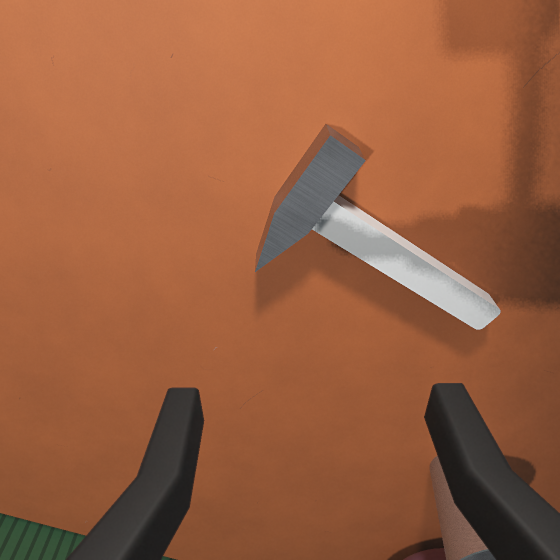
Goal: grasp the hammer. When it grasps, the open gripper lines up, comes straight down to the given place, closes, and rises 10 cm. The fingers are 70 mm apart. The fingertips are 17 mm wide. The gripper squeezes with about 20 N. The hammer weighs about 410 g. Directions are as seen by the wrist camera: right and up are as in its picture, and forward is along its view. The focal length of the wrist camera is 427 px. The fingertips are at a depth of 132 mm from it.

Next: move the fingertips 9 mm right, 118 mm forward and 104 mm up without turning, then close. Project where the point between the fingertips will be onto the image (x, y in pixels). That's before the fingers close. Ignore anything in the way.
(313, 168)

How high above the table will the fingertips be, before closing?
17 mm

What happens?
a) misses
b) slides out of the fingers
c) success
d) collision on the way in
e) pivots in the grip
c

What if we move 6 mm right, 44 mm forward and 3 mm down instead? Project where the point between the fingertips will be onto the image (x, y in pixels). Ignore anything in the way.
(319, 381)

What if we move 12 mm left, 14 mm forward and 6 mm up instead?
(276, 374)

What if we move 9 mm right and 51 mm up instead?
(342, 238)

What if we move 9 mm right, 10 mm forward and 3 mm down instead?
(338, 405)
